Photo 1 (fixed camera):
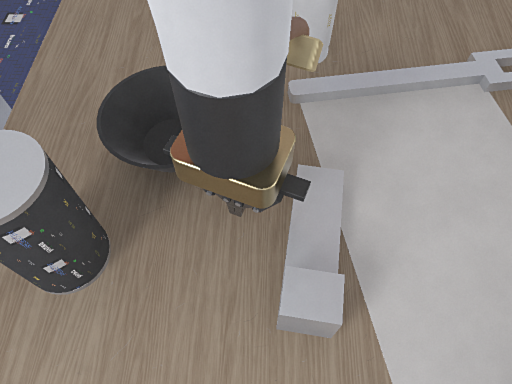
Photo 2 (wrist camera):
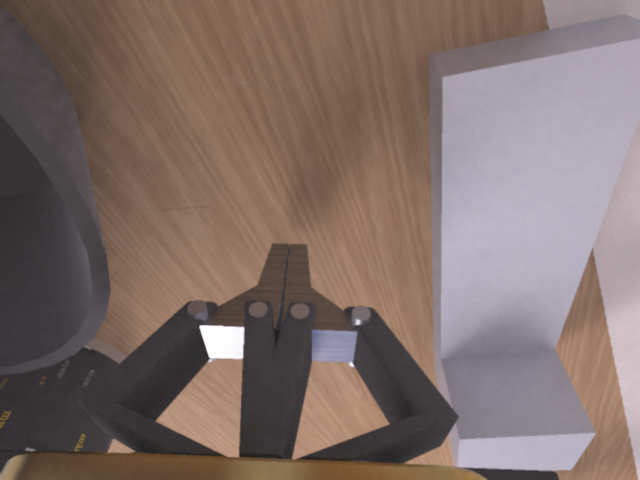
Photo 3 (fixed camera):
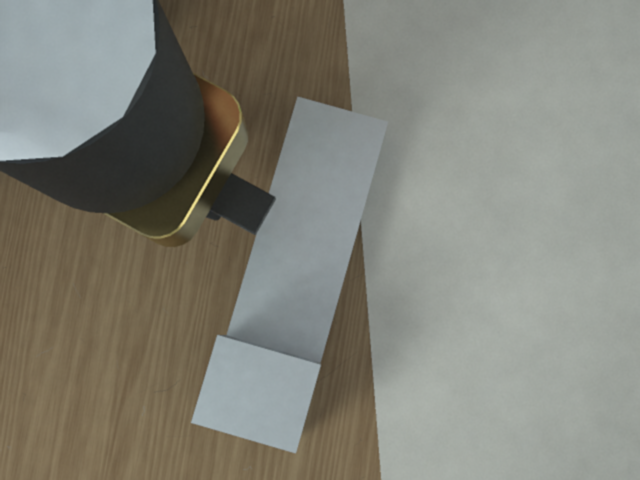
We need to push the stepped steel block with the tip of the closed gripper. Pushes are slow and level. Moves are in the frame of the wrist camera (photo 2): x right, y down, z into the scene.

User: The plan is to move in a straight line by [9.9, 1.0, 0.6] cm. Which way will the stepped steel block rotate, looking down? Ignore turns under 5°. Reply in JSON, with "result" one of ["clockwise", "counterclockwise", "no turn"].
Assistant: {"result": "clockwise"}

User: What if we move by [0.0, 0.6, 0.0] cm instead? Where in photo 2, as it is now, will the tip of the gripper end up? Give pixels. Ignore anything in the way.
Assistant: [290, 279]

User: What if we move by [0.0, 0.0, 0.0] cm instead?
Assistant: [290, 259]

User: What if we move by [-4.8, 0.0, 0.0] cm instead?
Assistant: [140, 260]
